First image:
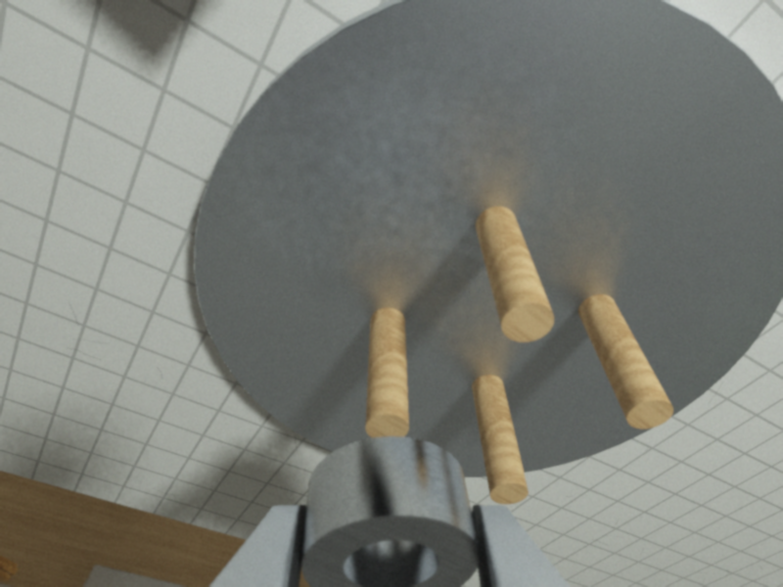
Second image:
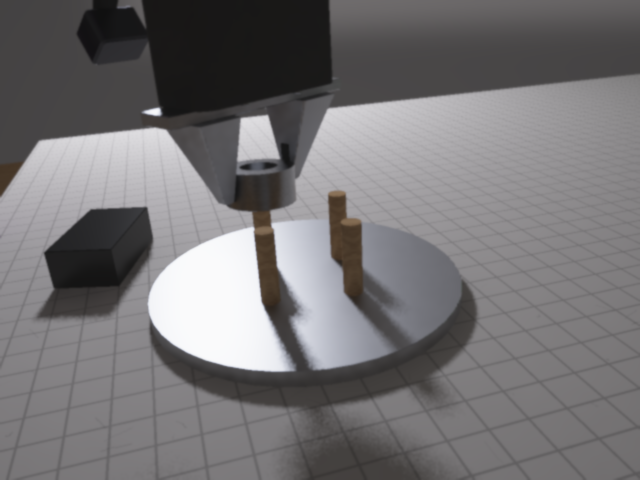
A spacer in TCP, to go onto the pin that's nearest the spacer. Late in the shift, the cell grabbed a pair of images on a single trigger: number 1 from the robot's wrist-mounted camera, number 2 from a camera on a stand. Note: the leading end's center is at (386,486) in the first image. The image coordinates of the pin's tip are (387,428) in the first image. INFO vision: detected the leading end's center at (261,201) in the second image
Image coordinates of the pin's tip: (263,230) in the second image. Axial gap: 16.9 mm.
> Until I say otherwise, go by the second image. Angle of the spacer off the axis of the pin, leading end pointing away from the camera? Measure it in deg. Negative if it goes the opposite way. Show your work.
If it were straight, the spacer would be seen about 70° from end-on
It's seen about 74° from end-on
Its rear end leans 74 - 70 = 4° away from the camera, so its leading end points toward the camera
Answer: -4

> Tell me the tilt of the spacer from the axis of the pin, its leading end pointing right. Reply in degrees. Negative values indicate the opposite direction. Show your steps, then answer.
Leading end at (261,201)
10 mm back along its center line: (259,183)
If it were straight, that would be at (259,183)
The difference has a component of 0.3 px right
At about 1.92 px/mm, that's 0.3 / 1.92 = 0.2 mm
Its rear end leans asin(0.2 / 10) = 1° that way, so its leading end points left
Answer: -1

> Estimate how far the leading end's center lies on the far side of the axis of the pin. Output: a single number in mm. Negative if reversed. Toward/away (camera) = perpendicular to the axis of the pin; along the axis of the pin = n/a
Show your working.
The second image: leading end at (261,201), pin at (263,230)
The first image: leading end at (386,486), pin at (387,428)
Let g be the gap along the axis, d the offset away from the second image's camera, and s the offset to the right in the second image
s ≈ 0.3 mm
In the second image it looks 15.4 mm out along the axis: 0.92 g + 0.38 d = 15.4
In the first image it looks 13.6 mm out along the axis: 0.79 g - 0.47 d + 0.4 s = 13.6
Solving: g = 16.9 mm, d = -0.3 mm
Answer: -0.3
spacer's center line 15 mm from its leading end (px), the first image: (390,547)
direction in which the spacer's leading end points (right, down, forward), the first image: [-0.06, -0.58, 0.82]
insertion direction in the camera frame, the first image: [0.00, -0.61, 0.79]
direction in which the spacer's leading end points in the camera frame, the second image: [0.05, 0.94, 0.34]
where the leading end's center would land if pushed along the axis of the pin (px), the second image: (264,230)
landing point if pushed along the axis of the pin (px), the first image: (387,429)

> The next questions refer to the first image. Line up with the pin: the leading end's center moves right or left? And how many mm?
0.0 mm

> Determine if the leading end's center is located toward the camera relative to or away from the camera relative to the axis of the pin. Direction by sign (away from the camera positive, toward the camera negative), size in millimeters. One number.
0.5

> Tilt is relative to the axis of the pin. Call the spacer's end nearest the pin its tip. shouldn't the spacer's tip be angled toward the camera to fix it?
yes

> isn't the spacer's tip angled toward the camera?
no
